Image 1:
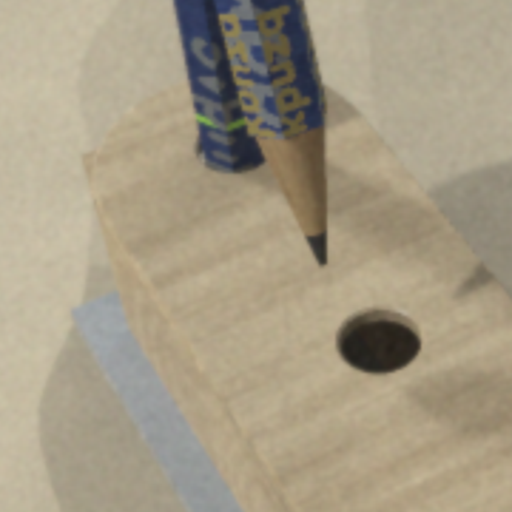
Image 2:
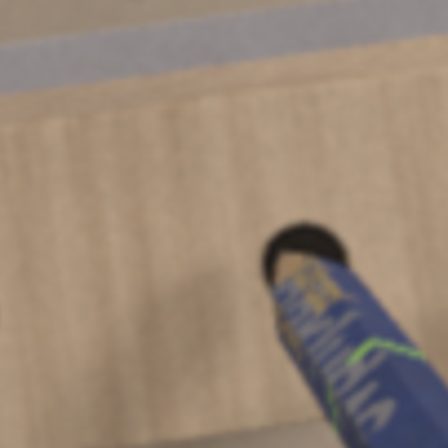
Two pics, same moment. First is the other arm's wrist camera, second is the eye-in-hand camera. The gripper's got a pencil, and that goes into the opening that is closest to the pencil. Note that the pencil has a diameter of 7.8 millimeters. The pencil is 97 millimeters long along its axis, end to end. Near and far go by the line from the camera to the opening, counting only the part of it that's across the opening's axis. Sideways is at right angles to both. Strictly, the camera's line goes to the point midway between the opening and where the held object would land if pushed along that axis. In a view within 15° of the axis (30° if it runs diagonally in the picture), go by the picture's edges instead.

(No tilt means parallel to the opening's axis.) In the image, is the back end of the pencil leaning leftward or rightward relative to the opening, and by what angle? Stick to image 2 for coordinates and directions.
Rightward, 17°

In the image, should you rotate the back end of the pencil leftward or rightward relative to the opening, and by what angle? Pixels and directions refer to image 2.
Leftward, 17°

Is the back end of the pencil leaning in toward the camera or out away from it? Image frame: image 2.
toward

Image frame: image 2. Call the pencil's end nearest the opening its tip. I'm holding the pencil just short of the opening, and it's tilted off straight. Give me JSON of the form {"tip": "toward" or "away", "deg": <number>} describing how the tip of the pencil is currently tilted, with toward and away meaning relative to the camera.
{"tip": "away", "deg": 11}

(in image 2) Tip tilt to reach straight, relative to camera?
11° toward the camera.

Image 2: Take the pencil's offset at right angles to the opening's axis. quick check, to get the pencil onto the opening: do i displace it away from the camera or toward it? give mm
away from the camera, 4 mm
